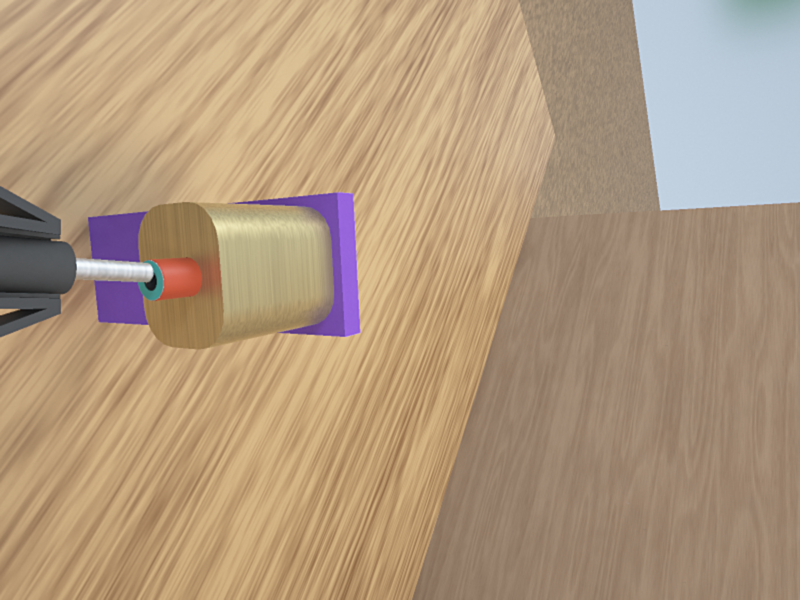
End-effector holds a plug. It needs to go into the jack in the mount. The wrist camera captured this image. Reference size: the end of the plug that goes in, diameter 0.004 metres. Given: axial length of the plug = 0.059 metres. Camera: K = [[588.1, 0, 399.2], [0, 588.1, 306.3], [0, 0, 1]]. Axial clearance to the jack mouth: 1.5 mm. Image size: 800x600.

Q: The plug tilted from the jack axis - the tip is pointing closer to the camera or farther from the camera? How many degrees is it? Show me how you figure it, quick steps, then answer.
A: Tip at [149, 272]
20 mm back along its center line: [50, 267]
If it were straight, that would be at [51, 280]
The difference has a component of 0.2 px closer to the camera
At about 3.01 px/mm, that's 0.2 / 3.01 = 0.1 mm
Its back end leans asin(0.1 / 20) = 0° that way
=> 0°
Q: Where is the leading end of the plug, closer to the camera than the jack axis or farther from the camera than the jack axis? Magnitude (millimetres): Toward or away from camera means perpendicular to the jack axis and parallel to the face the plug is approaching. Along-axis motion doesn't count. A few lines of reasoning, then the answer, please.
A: Tip at [149, 272], jack at [150, 280]
Gap along the axis ≈ 1.5 mm
Pushed straight in, it lands at [155, 272]
Its miss has a component of 6.2 px closer to the camera
Scale that way ≈ 2.98 px/mm
Offset = 6.2 / 2.98 = 2.1 mm
=> Closer, 2.1 mm
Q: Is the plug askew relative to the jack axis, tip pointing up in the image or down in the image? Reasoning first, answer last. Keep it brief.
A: Tip at [149, 272]
20 mm back along its center line: [50, 267]
If it were straight, that would be at [51, 280]
The difference has a component of 13.2 px up in the image
At about 5.6 px/mm, that's 13.2 / 5.6 = 2.4 mm
Its back end leans asin(2.4 / 20) = 7° that way, so its tip points down in the image
=> Down
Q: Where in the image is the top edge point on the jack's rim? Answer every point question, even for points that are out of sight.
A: [149, 269]
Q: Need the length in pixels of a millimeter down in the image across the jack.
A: 4.7
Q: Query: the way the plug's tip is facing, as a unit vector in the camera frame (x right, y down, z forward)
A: [0.52, 0.00, 0.85]
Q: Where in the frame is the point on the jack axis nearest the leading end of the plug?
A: [144, 281]
